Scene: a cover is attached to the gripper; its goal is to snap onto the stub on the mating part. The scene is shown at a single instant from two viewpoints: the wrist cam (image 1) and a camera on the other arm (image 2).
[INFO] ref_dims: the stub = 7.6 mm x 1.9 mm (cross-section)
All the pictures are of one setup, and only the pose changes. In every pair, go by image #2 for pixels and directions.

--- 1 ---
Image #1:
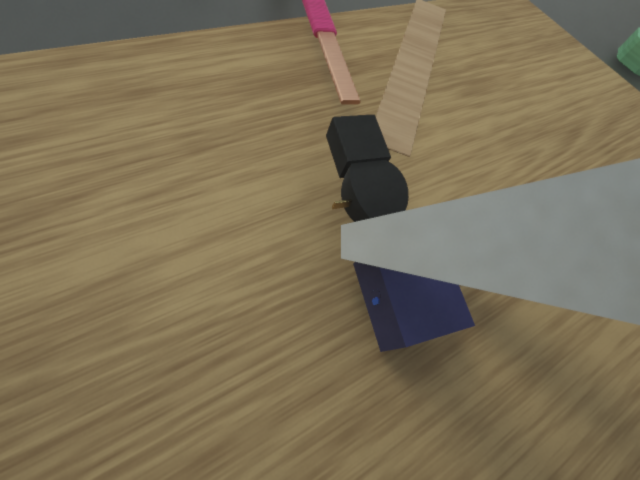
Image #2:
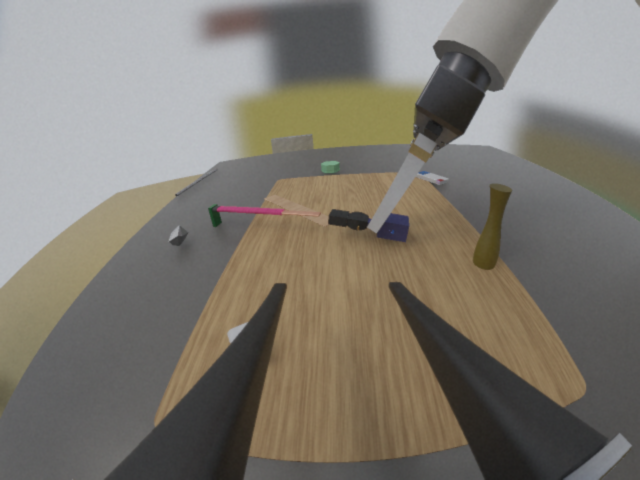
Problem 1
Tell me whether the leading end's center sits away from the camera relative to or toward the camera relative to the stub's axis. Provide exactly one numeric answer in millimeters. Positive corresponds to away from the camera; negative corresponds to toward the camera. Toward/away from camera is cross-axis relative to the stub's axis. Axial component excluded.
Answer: -3.4

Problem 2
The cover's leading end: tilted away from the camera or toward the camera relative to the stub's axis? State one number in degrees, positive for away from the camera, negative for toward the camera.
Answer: -6.6

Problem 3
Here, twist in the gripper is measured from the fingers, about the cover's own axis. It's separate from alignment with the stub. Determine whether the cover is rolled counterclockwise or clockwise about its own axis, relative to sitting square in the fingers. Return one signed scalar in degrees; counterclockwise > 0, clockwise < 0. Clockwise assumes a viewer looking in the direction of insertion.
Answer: +13.4

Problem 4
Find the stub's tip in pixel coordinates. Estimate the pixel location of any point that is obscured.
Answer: x=319, y=214

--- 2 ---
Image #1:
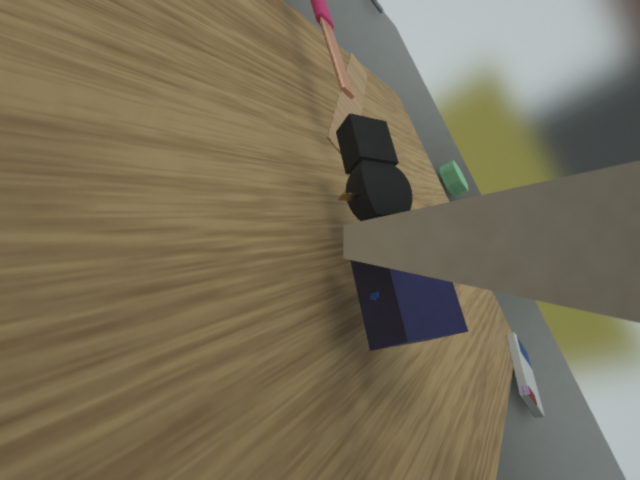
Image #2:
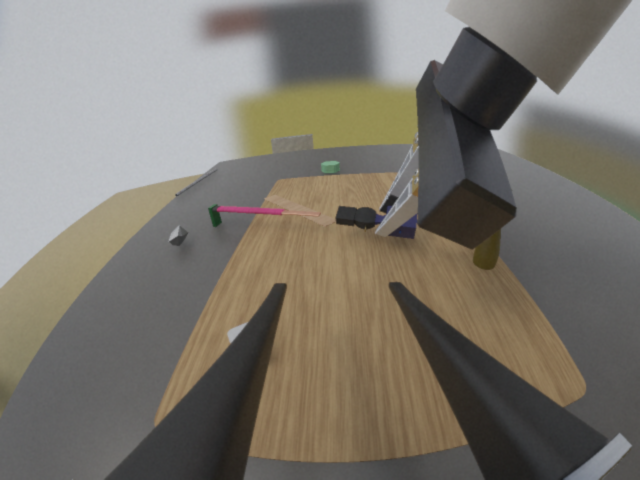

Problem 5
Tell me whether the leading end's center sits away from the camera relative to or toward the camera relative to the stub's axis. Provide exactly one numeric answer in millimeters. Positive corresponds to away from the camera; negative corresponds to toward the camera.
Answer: -2.1

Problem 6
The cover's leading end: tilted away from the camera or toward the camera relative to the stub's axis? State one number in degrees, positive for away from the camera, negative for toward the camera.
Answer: -2.2

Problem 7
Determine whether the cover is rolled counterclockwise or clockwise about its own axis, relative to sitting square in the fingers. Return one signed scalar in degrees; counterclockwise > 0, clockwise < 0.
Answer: 0.0

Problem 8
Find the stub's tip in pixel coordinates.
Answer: x=319, y=214

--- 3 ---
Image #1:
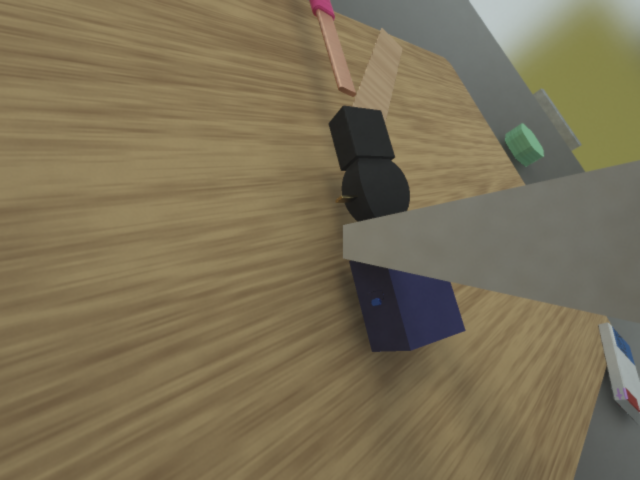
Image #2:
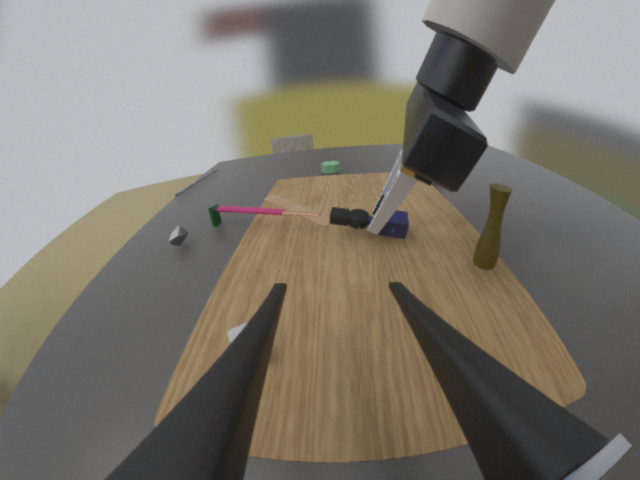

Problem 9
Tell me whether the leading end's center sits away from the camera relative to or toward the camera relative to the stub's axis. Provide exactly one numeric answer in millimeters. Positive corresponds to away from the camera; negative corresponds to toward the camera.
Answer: 0.0

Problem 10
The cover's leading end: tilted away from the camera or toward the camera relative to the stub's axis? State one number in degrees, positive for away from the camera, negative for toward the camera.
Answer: -10.1

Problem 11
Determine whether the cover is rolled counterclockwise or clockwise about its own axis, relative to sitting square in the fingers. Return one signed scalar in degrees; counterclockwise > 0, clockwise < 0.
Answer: -0.4

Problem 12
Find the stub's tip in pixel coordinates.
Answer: x=319, y=214

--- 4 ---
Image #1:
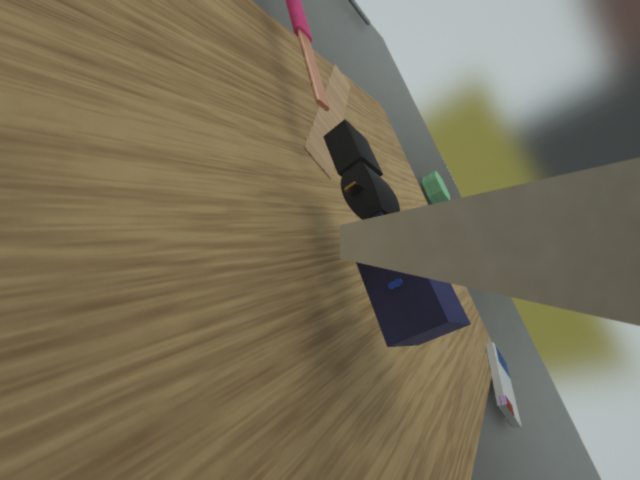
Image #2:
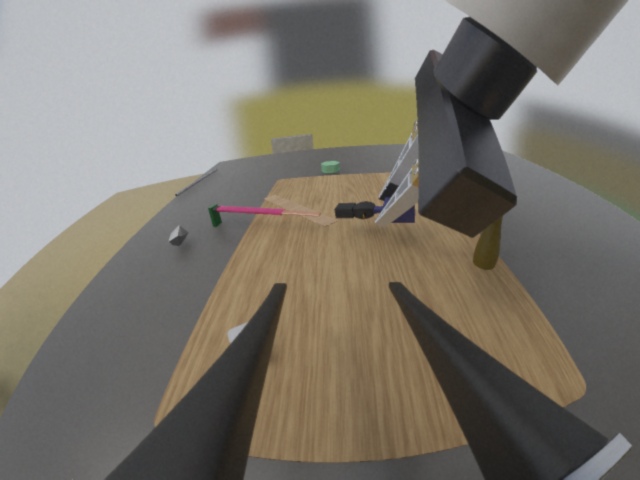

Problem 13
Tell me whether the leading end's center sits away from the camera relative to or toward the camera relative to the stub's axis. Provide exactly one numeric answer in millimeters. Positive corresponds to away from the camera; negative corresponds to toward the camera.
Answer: +1.1

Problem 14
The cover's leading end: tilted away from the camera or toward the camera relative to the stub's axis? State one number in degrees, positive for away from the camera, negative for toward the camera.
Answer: +2.7

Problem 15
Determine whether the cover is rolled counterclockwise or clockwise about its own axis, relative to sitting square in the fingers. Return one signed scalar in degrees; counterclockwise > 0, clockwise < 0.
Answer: -27.7

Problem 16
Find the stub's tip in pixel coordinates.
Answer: x=319, y=214

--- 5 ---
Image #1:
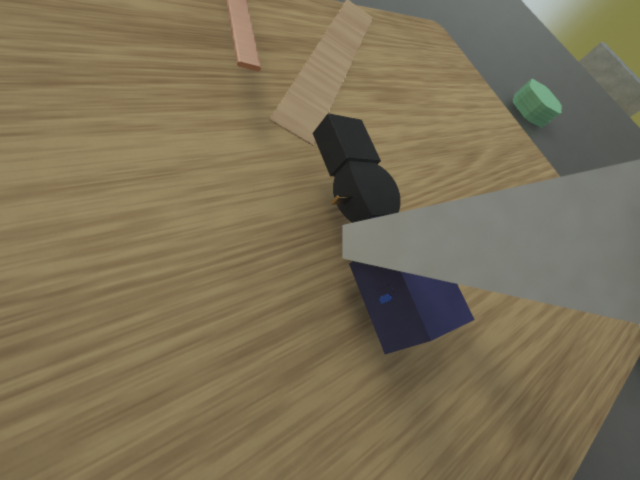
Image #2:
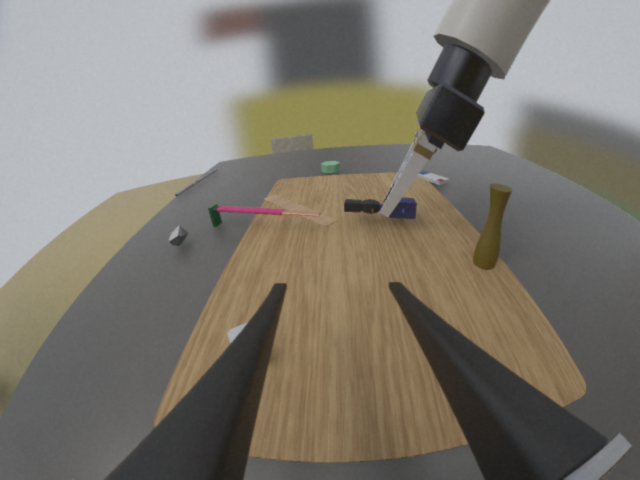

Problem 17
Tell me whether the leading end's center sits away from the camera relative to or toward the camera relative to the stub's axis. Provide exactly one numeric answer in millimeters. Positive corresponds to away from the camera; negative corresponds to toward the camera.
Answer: +26.2

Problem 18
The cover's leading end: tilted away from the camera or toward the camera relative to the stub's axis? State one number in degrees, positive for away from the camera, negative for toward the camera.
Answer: -9.4

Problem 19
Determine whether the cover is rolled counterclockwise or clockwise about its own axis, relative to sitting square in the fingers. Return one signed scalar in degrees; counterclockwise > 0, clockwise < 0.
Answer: -7.4

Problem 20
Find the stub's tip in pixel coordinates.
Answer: x=319, y=214

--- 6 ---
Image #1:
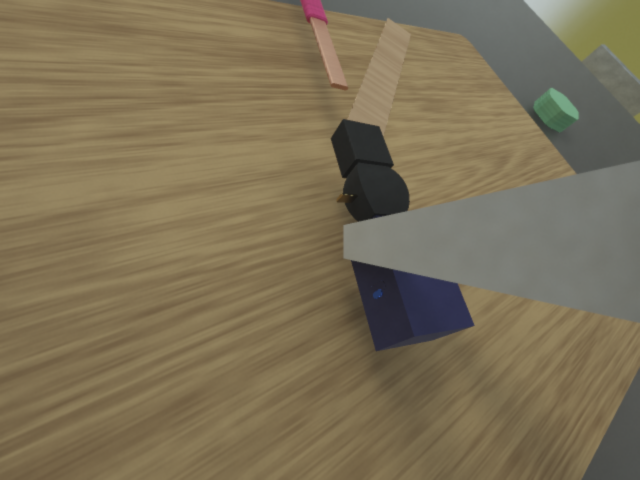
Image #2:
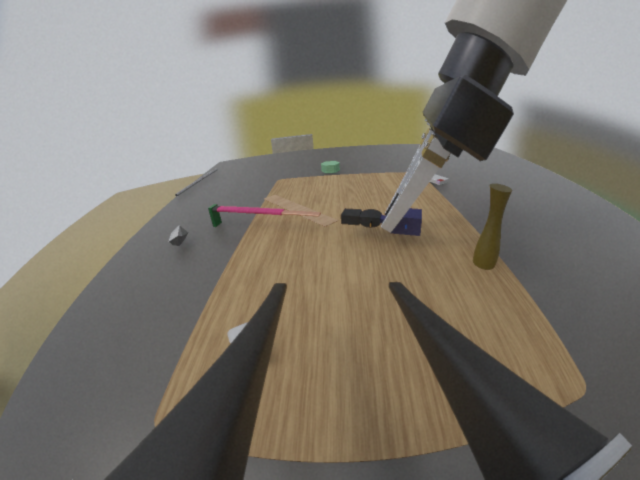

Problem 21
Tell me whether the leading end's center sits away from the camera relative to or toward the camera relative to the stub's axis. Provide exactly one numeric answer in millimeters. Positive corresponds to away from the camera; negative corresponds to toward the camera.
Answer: 0.0

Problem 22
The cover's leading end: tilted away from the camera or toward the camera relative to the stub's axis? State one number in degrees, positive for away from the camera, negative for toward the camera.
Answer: 0.0

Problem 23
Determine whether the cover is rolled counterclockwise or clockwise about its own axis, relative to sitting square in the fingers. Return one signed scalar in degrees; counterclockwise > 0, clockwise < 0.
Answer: 0.0

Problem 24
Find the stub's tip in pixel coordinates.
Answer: x=319, y=214
